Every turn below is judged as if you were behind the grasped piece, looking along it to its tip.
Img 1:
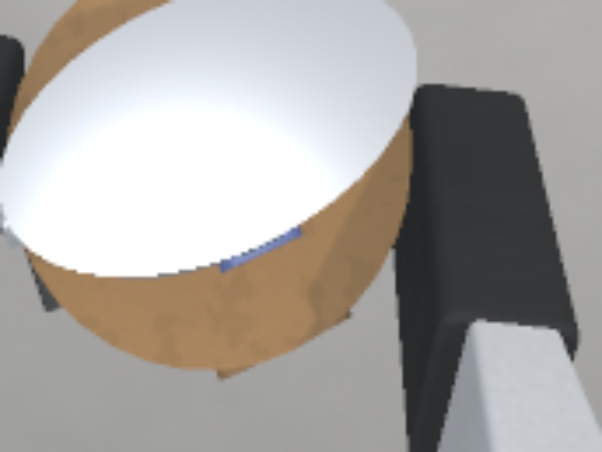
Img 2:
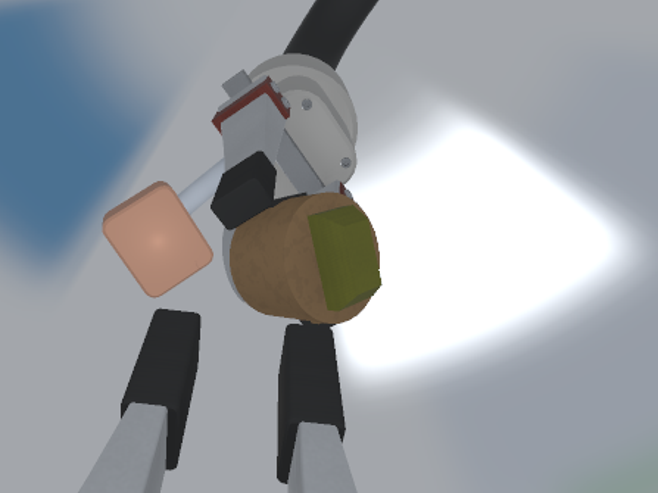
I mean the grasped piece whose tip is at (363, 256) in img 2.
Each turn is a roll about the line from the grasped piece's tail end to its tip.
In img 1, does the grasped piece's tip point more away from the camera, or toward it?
Away
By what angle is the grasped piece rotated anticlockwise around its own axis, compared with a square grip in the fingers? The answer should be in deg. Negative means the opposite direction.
29.4
